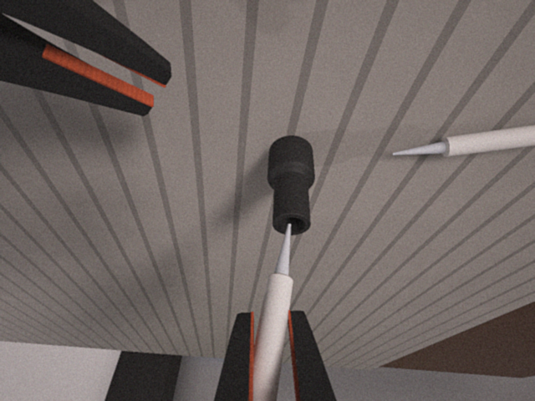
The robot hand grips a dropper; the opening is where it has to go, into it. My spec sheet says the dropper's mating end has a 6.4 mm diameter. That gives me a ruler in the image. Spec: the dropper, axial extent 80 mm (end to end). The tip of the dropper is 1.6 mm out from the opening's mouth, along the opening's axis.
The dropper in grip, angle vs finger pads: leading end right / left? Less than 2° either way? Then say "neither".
Right
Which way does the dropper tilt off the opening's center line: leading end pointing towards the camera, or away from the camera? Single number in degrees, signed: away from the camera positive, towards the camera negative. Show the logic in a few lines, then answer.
Leading end at (289, 224)
50 mm back along its center line: (270, 339)
If it were straight, that would be at (289, 341)
The difference has a component of 1.2 px away from the camera
At about 0.74 px/mm, that's 1.2 / 0.74 = 1.6 mm
Its back end leans asin(1.6 / 50) = 2° that way, so its leading end points towards the camera
=> -2
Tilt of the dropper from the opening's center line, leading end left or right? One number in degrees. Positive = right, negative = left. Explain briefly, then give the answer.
Leading end at (289, 224)
50 mm back along its center line: (270, 339)
If it were straight, that would be at (289, 341)
The difference has a component of 19.9 px left
At about 2.81 px/mm, that's 19.9 / 2.81 = 7.1 mm
Its back end leans asin(7.1 / 50) = 8° that way, so its leading end points right
=> 8
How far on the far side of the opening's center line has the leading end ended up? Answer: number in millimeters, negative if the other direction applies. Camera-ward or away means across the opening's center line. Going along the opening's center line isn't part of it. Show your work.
Leading end at (289, 224), opening at (291, 225)
Gap along the axis ≈ 1.6 mm
Pushed straight in, it lands at (289, 221)
Its miss has a component of 3.8 px towards the camera
Scale that way ≈ 1.22 px/mm
Offset = 3.8 / 1.22 = 3.1 mm
=> -3.1
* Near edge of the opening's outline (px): (291, 217)
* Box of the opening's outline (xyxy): [277, 217, 305, 232]
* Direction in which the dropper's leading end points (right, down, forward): [0.18, -0.78, 0.60]
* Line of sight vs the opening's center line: 55°
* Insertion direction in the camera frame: [0.05, -0.77, 0.64]
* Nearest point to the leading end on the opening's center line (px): (291, 228)
